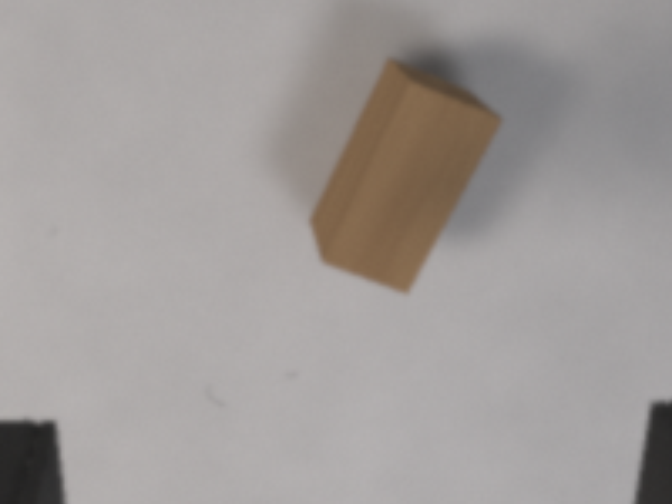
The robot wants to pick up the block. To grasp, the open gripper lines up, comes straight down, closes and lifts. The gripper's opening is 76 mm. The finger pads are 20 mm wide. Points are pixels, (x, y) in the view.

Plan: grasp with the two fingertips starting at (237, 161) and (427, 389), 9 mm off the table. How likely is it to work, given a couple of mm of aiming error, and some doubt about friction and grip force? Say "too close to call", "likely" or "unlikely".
unlikely
